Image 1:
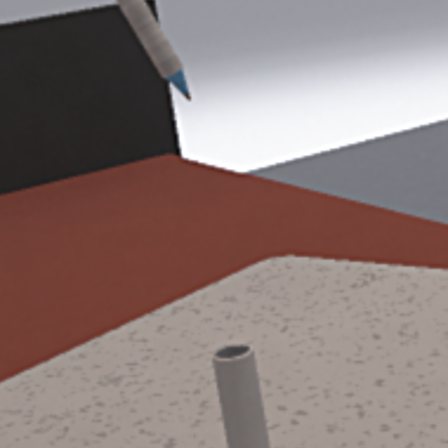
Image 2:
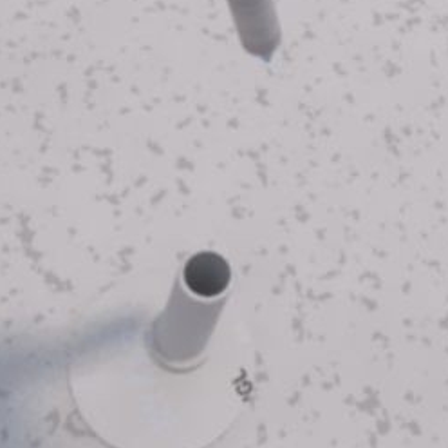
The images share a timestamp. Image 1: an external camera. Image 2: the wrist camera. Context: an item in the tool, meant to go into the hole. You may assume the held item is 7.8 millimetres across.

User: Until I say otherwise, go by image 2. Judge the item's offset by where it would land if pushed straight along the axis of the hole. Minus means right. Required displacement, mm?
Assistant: -4 mm
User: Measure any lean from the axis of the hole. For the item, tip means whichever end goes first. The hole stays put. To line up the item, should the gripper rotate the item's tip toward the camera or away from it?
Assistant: Rotate the tip 16° toward the camera.
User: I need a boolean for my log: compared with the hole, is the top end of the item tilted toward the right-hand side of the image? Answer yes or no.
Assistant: no
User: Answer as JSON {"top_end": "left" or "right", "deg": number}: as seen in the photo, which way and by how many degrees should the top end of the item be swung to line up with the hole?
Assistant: {"top_end": "right", "deg": 14}
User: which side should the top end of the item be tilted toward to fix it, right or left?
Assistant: right
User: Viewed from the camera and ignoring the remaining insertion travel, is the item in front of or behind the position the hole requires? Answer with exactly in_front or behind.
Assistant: behind
